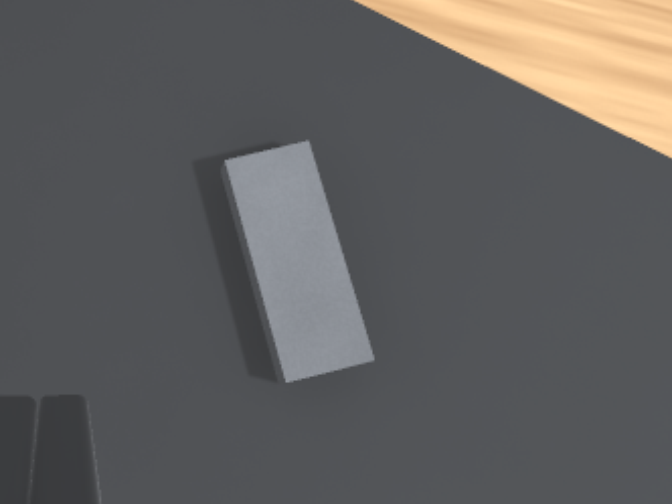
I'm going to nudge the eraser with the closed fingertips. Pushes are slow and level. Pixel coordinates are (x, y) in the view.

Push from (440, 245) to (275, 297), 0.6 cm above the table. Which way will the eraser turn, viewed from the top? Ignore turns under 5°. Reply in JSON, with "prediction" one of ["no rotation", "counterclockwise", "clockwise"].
{"prediction": "clockwise"}
